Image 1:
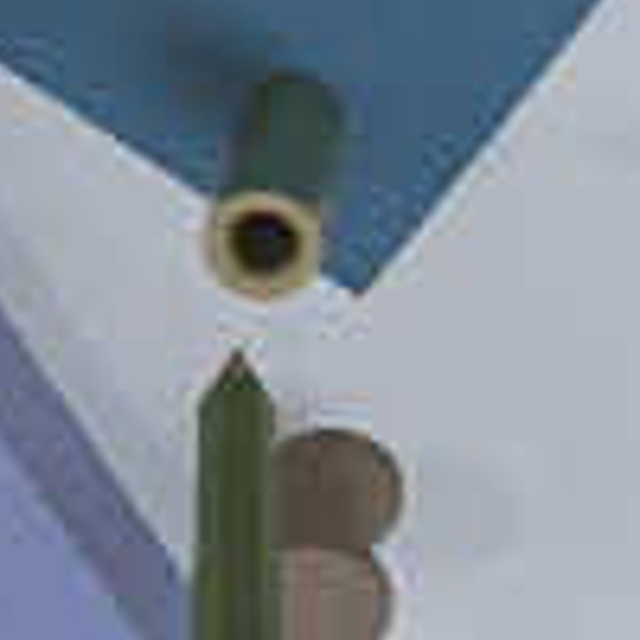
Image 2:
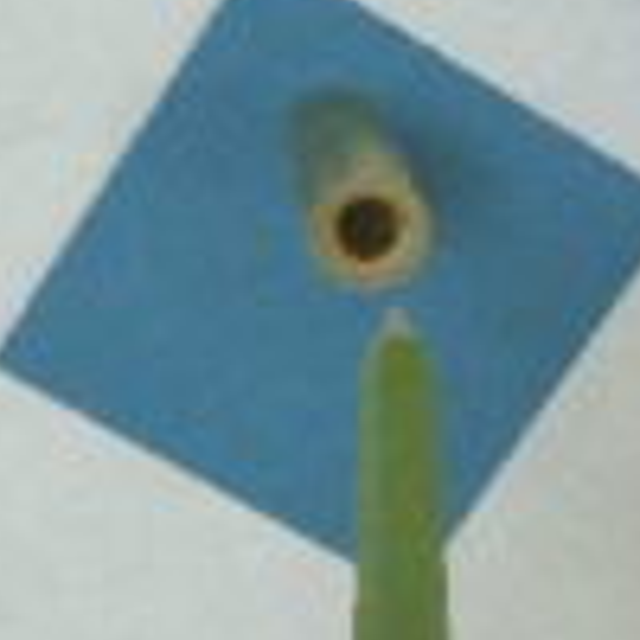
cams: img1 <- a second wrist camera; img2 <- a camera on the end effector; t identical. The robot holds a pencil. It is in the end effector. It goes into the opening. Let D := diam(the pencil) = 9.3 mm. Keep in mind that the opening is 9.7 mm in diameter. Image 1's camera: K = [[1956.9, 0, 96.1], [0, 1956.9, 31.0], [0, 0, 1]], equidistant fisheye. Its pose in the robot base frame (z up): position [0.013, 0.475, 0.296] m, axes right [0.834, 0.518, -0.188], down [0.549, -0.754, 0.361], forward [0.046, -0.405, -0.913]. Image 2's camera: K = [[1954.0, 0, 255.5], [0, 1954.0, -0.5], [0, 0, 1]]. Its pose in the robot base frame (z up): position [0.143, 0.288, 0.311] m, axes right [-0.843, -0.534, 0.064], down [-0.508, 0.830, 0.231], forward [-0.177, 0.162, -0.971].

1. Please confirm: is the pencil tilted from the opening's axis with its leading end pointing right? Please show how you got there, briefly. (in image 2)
Leading end at [396, 310]
50 mm back along its center line: [400, 526]
If it were straight, that would be at [461, 495]
The difference has a component of 68.4 px left
At about 9.61 px/mm, that's 68.4 / 9.61 = 7.1 mm
Its rear end leans asin(7.1 / 50) = 8° that way, so its leading end points right
Answer: Yes

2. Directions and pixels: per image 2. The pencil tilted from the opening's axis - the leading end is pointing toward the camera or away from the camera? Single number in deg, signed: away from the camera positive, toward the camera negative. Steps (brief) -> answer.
If it were straight, the pencil would be seen about 24° from end-on
It's seen about 26° from end-on
Its rear end leans 26 - 24 = 2° away from the camera, so its leading end points toward the camera
Answer: -2

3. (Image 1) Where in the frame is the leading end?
[236, 348]

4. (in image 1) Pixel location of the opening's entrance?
[262, 246]

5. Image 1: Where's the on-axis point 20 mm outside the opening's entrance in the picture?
[245, 315]

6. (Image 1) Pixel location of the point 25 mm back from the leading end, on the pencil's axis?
[236, 442]

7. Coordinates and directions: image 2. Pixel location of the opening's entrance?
[368, 232]

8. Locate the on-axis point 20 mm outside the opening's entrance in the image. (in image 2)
[386, 284]

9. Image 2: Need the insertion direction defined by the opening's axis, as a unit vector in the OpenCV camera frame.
[-0.06, -0.23, 0.97]

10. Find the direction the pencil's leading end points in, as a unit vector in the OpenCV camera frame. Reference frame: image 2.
[0.06, -0.30, 0.95]

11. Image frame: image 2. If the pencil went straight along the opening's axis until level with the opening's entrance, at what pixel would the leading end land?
[369, 232]

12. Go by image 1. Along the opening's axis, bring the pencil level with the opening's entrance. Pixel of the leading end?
[261, 246]

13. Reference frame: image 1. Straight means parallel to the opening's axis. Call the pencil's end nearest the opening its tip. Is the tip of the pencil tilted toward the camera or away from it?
away

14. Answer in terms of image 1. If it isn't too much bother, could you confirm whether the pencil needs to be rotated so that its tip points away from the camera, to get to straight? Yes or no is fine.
No
